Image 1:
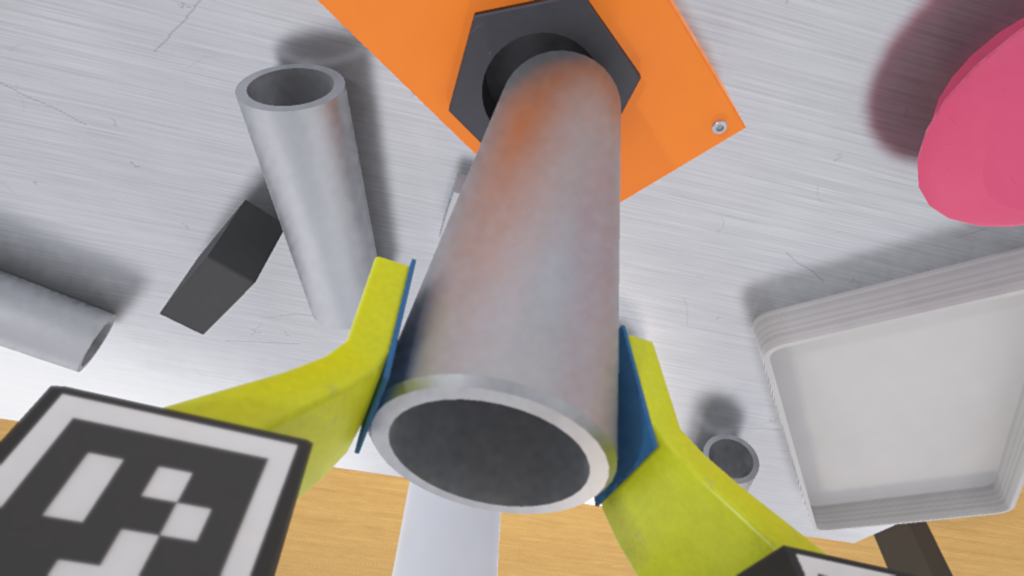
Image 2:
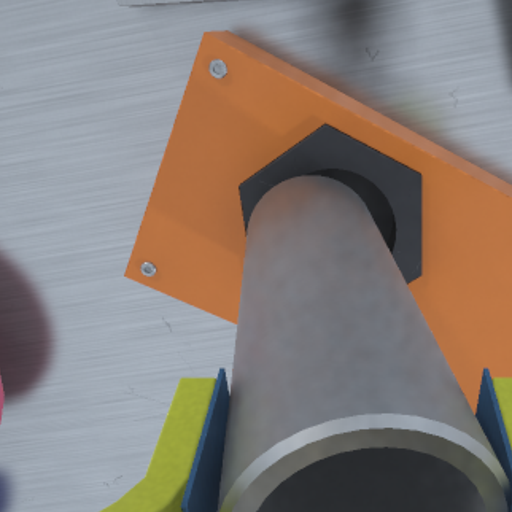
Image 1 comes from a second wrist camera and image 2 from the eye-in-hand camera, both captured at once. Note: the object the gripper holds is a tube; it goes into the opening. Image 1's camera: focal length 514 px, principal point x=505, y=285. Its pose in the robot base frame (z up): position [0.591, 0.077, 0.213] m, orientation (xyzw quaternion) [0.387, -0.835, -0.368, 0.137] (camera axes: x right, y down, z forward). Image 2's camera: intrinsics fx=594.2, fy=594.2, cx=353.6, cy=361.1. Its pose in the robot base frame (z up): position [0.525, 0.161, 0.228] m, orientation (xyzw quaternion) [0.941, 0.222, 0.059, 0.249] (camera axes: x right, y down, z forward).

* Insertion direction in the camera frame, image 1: [0.06, -0.72, 0.69]
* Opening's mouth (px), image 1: x=541, y=95
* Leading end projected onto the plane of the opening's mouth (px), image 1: x=559, y=102
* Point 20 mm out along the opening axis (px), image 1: x=540, y=133
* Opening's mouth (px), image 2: x=333, y=233
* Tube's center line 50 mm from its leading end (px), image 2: x=329, y=332
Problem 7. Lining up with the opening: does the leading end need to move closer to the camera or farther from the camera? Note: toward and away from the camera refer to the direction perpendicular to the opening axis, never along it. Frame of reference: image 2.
Closer
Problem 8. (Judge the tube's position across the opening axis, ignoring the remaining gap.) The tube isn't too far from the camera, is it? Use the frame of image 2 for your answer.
Yes, it is.
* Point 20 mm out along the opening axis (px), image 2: x=331, y=260
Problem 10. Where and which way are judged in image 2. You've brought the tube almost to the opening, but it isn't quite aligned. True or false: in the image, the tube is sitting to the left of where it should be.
True
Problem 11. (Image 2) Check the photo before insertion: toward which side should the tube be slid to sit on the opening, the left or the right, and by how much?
The right, 5 mm
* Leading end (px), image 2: x=311, y=240
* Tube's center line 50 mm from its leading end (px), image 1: x=535, y=226
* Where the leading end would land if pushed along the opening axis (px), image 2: x=313, y=233
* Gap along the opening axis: 6 mm
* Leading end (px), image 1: x=559, y=113
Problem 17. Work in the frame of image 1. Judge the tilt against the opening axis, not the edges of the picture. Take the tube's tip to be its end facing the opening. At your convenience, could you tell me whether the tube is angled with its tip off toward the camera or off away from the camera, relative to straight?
Away
